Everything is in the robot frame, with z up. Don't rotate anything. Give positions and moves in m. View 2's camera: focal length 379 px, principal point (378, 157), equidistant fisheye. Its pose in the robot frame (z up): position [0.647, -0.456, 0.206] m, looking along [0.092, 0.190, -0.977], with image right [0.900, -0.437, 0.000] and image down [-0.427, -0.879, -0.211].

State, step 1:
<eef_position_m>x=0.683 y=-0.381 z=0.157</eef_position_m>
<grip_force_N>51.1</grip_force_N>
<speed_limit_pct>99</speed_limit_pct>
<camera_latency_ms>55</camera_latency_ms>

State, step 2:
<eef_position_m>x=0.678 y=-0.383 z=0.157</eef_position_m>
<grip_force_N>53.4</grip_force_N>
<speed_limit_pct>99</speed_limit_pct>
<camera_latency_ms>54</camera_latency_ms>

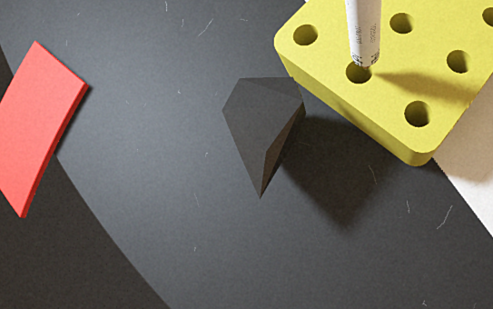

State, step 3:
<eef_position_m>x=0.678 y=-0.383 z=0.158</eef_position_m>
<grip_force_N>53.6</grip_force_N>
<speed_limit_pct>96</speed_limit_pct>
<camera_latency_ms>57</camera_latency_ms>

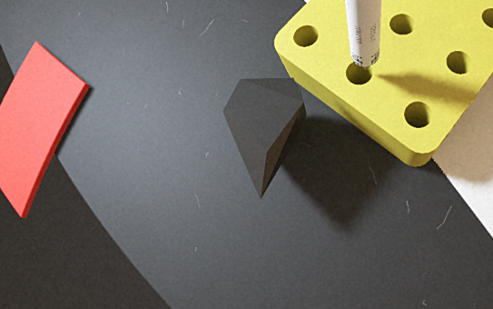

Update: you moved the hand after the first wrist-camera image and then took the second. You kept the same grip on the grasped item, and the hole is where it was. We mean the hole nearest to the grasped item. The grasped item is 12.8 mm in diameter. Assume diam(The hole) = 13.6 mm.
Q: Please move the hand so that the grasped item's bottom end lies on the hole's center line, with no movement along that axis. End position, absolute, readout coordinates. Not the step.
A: x=0.675 y=-0.381 z=0.158
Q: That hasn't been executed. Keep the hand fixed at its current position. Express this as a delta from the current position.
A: x=0.000 y=0.000 z=0.000
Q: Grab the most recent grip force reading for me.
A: 53.6 N
